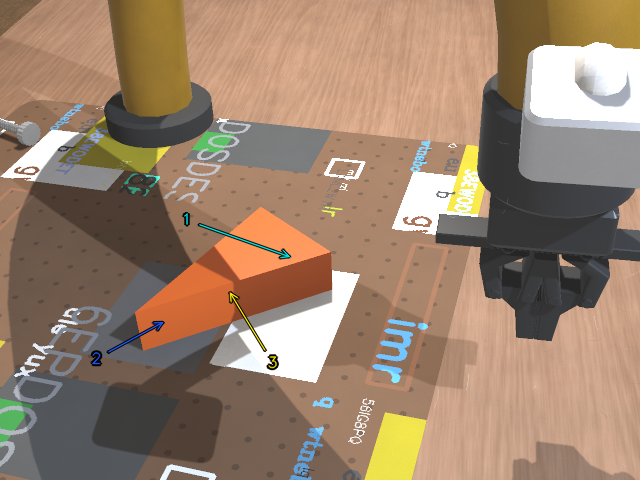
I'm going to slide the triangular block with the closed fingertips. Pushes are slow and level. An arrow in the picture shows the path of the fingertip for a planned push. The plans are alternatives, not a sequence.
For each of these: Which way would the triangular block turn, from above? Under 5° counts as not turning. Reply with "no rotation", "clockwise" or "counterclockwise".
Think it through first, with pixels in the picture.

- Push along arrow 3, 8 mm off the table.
Center of mass: (247, 273)
Path: (265, 350) to (230, 293)
Looking along the push, its line passes 14 mm left of the center of mass.
Pushing on the left turns it clockwise.
Answer: clockwise

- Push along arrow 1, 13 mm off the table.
Center of mass: (247, 273)
Path: (199, 224) to (289, 256)
Looking along the push, its line passes 30 mm left of the center of mass.
Pushing on the left turns it clockwise.
Answer: clockwise
